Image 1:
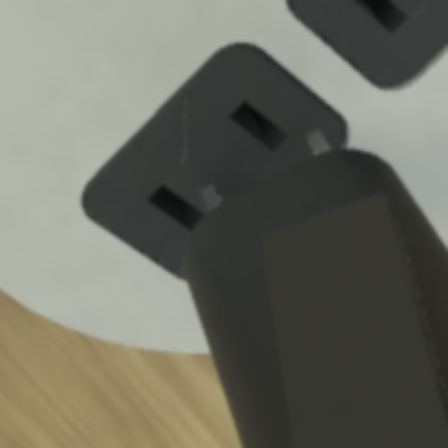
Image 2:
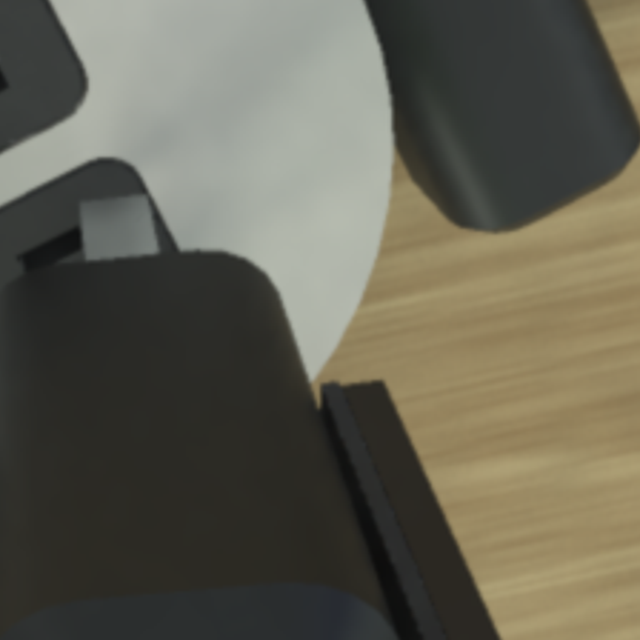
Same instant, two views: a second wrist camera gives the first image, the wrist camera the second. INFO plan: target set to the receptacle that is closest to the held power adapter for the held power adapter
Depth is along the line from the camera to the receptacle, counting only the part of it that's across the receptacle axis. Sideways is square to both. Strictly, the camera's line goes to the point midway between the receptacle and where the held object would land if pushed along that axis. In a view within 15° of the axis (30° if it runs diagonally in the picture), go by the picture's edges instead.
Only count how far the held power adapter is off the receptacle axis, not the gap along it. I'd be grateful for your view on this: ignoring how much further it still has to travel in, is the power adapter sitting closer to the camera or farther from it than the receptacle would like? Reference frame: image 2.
closer

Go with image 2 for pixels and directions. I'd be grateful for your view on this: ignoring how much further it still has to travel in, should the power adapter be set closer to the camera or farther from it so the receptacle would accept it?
farther

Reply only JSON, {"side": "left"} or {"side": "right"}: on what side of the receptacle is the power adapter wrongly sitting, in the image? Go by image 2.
{"side": "right"}

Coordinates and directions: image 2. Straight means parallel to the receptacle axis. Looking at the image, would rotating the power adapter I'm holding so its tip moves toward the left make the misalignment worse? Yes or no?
No

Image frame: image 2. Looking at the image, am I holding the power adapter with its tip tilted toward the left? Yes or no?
No

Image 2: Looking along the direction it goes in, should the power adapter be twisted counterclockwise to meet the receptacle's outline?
Yes.
